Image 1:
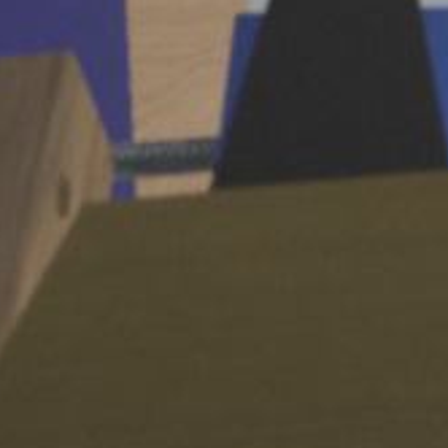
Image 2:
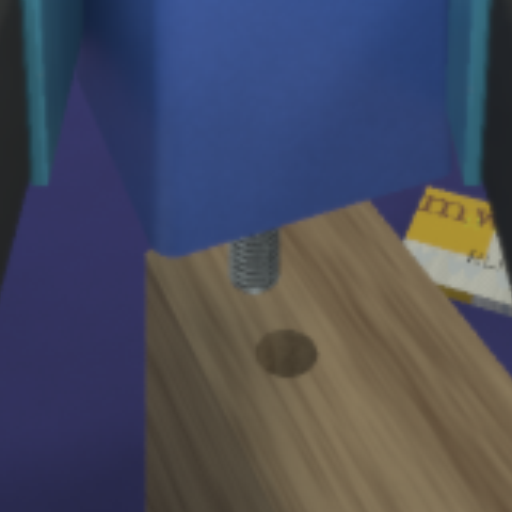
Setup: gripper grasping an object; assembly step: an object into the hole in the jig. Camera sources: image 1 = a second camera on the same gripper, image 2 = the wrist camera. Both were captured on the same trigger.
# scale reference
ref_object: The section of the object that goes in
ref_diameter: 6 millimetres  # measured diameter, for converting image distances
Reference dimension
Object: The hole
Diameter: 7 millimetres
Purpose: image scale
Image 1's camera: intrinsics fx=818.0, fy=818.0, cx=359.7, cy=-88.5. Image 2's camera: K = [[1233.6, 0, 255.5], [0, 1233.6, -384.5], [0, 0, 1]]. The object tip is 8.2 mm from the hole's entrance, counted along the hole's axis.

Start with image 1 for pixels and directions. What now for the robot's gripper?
Swing the object's tail end 4° farther from the camera, pivoting on its tip. Move the object 4 mm down in the image. Then push it straight in.
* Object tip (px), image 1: [115, 162]
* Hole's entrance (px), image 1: [63, 195]
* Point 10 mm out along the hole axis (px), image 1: [127, 188]
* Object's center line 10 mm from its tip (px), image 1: [177, 157]
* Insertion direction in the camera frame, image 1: [-0.99, 0.10, -0.04]
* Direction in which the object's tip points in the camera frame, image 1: [-1.00, 0.09, 0.03]
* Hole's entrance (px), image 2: [286, 352]
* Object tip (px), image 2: [254, 274]
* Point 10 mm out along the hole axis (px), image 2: [288, 274]
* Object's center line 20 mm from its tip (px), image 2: [254, 121]
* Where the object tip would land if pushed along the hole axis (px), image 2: [253, 338]
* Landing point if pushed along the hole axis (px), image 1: [63, 167]

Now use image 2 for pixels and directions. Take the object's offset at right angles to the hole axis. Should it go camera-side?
Yes.
